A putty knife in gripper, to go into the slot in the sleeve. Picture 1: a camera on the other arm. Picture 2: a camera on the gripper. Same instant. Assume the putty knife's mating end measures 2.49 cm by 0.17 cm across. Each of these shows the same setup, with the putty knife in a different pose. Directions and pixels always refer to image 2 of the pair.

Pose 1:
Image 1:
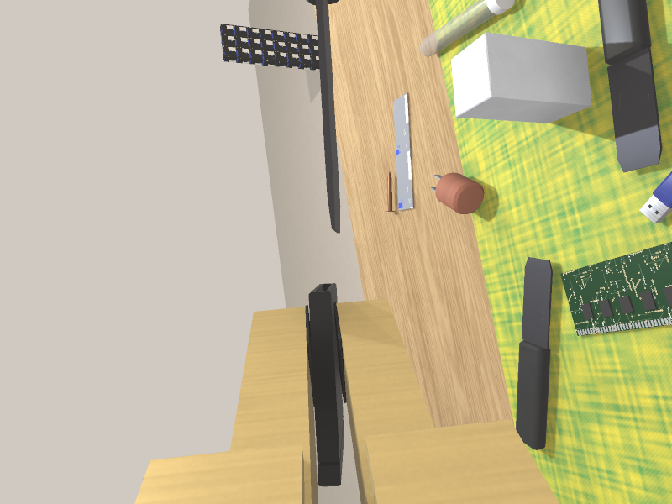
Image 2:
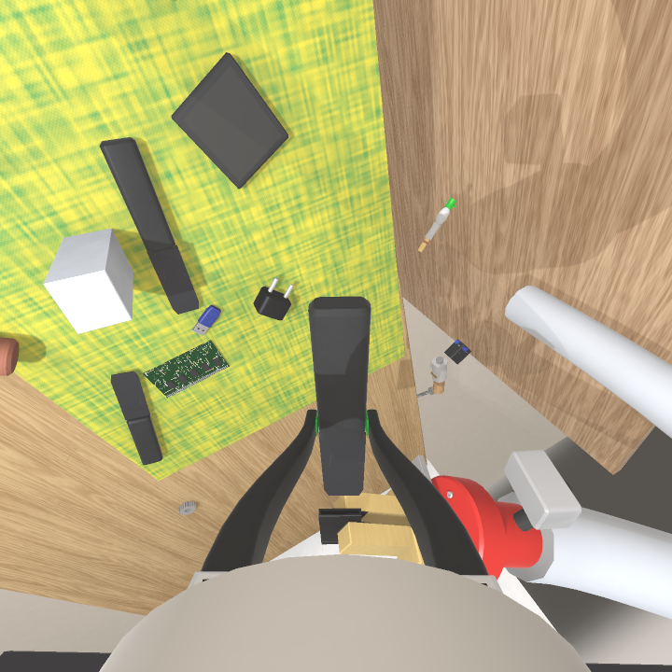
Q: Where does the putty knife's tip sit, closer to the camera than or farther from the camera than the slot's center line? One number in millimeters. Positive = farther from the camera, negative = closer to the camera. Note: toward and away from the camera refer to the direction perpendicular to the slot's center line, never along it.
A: 4

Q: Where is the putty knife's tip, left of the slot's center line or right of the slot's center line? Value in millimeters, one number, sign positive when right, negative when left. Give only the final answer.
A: 3

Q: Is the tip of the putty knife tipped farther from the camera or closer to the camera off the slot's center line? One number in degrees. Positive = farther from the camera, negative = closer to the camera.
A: 0.4
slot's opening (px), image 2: [339, 512]
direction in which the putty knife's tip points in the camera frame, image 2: [0.03, 0.77, 0.64]

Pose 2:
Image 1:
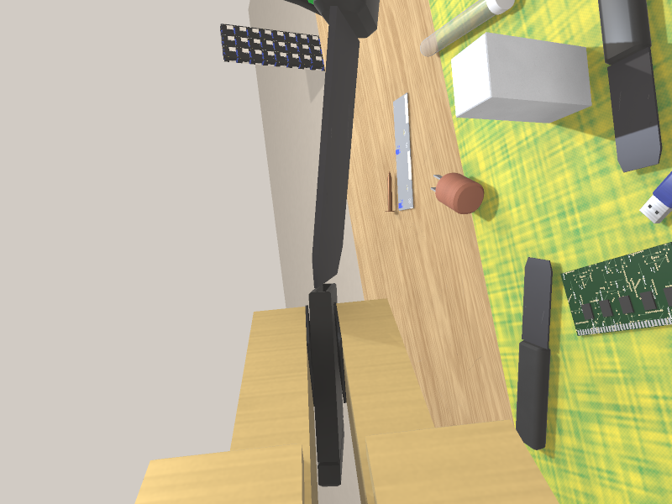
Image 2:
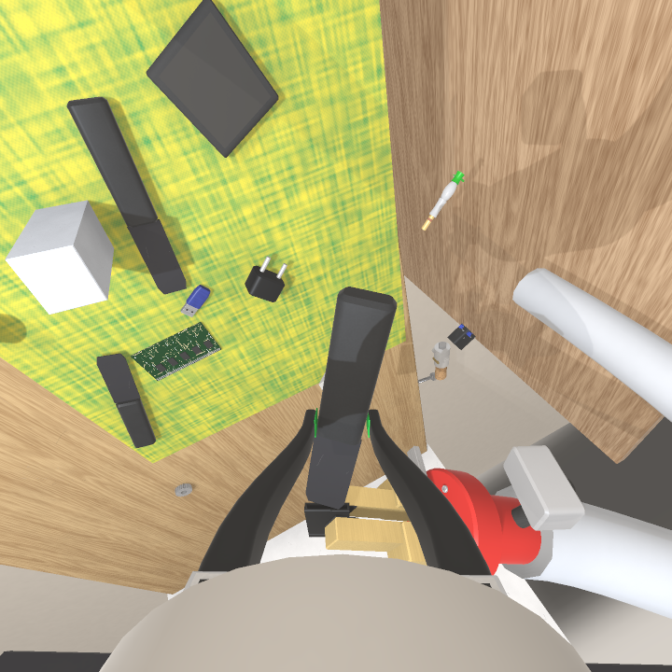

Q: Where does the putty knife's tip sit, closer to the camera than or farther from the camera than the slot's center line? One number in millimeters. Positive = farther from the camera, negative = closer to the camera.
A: 1

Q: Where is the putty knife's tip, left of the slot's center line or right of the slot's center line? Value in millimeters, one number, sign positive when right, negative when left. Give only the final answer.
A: -2

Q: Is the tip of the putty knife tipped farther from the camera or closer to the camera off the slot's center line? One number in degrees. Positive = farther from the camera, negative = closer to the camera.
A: -6.9
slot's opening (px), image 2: [326, 506]
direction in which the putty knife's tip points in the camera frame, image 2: [-0.13, 0.82, 0.56]
